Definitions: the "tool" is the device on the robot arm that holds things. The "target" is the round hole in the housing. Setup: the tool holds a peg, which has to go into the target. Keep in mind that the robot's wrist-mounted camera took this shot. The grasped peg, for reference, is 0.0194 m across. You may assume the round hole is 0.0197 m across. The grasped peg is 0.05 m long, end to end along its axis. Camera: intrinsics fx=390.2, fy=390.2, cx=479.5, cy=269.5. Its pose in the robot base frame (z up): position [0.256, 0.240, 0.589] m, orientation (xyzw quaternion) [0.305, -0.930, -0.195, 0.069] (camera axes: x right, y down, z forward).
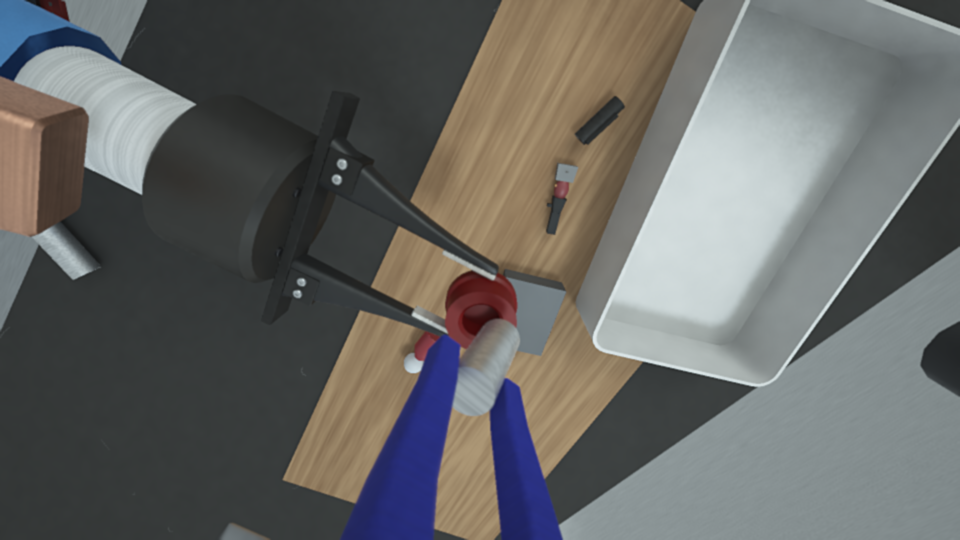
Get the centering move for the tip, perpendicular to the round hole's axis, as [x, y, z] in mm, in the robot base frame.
[7.1, 5.8, -0.2]

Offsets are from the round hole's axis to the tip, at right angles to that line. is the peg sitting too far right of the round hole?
yes

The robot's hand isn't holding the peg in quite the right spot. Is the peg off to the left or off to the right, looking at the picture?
It's off to the right.

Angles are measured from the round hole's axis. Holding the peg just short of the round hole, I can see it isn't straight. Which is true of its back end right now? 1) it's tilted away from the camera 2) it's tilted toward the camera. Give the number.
2

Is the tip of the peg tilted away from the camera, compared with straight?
Yes

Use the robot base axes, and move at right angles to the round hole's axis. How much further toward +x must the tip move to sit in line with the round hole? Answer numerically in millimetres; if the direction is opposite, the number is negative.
7

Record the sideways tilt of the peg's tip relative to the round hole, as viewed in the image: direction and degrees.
Right, 14.6°

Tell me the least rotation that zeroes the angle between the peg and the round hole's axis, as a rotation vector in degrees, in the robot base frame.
[-1, -20, 1]

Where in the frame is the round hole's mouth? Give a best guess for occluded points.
(480,323)

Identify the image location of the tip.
(499,338)

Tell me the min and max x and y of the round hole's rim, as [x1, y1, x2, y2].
[461, 306, 500, 339]

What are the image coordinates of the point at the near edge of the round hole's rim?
(480,306)

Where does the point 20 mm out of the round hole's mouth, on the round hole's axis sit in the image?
(480,347)

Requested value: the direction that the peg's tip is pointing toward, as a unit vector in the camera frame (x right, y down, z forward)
[0.27, -0.22, 0.94]

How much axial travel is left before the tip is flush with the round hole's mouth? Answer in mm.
13 mm

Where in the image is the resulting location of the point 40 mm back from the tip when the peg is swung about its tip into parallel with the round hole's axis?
(503,400)

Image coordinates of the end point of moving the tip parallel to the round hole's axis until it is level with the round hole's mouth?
(499,322)
